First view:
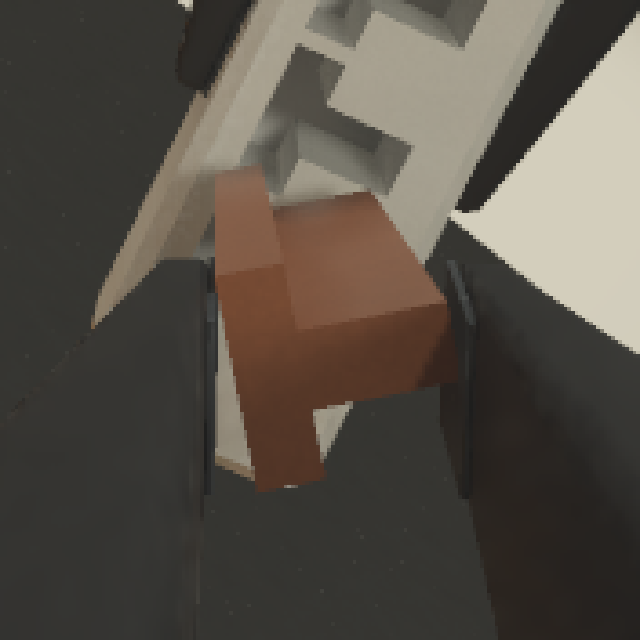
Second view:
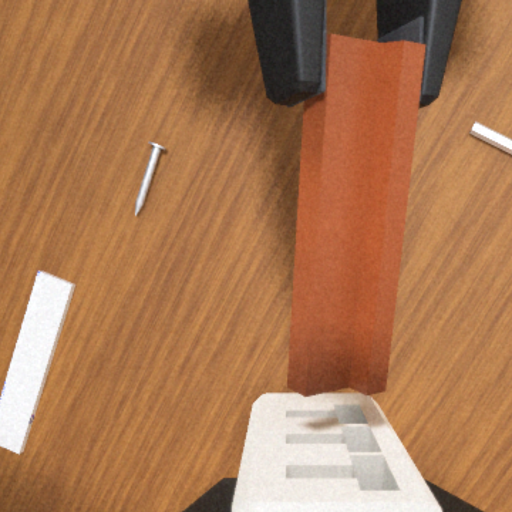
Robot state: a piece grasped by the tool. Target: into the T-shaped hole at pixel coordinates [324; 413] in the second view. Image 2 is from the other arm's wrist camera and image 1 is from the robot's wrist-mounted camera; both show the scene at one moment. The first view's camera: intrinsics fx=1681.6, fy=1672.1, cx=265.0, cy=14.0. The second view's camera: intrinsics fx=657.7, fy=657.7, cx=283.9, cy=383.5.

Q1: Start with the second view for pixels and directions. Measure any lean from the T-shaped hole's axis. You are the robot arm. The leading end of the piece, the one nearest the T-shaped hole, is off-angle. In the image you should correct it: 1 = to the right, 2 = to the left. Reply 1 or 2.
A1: 1
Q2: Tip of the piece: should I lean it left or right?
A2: Right.
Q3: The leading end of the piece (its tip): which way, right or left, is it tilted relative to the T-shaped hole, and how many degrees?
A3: Left, 4°
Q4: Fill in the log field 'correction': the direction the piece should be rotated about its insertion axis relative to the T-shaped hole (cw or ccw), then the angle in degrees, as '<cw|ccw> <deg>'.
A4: cw 36
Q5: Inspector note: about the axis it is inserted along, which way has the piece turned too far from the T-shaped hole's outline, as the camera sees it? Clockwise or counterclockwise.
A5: counterclockwise
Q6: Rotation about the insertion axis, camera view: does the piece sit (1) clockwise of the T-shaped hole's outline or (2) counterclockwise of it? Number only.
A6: 2
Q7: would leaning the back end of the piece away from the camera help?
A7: yes
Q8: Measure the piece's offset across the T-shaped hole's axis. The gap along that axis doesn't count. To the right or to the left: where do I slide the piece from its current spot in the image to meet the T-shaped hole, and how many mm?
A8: To the left, 0.8 mm
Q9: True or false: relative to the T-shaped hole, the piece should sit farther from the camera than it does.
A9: True
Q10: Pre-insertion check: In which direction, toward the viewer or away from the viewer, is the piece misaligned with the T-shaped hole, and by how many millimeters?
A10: Toward the viewer, 12.0 mm
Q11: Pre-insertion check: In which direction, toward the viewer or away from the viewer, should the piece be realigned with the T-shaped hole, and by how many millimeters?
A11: Away from the viewer, 12.0 mm
